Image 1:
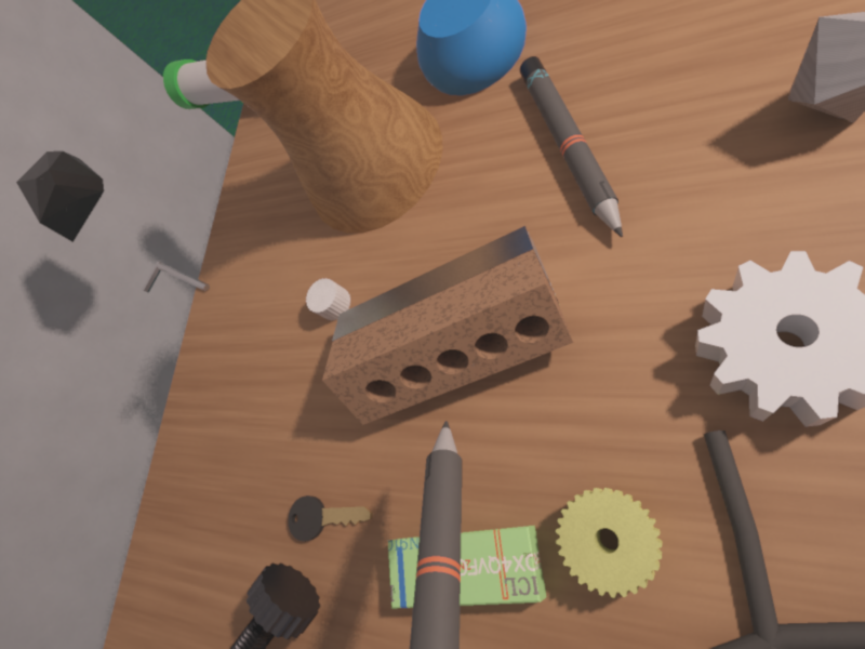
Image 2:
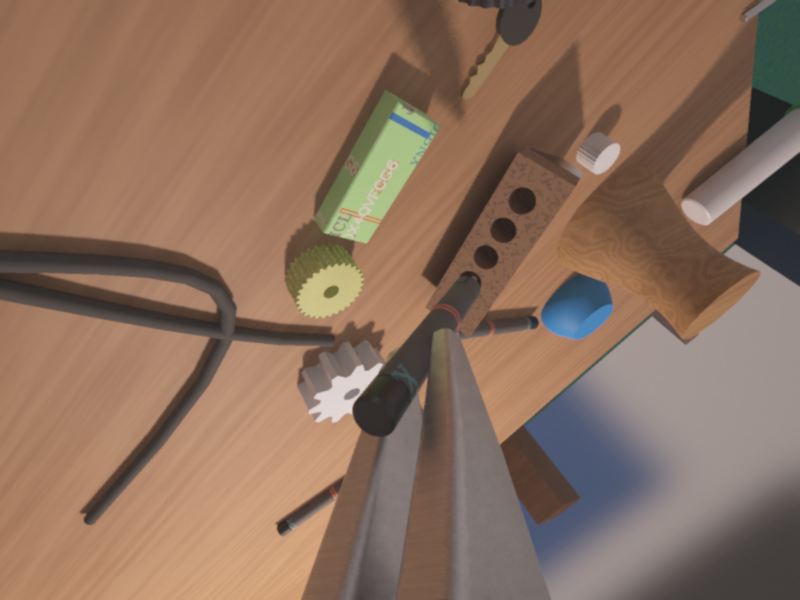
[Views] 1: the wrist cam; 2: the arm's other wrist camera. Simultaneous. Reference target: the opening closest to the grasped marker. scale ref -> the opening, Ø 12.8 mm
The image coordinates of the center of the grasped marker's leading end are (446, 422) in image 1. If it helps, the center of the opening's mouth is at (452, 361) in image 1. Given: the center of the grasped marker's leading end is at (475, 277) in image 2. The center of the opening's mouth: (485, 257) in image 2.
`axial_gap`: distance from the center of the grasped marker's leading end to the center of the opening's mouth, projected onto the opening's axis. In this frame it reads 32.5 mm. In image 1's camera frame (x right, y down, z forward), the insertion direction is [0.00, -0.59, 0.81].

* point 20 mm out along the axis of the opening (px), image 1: (454, 398)
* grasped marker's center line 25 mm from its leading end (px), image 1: (442, 485)
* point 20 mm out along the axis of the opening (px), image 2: (475, 269)
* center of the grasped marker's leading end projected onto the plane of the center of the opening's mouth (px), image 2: (492, 256)
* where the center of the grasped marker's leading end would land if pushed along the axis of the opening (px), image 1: (444, 359)
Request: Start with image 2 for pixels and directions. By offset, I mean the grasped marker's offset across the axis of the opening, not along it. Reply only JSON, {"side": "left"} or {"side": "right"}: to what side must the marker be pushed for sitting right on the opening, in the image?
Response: {"side": "left"}
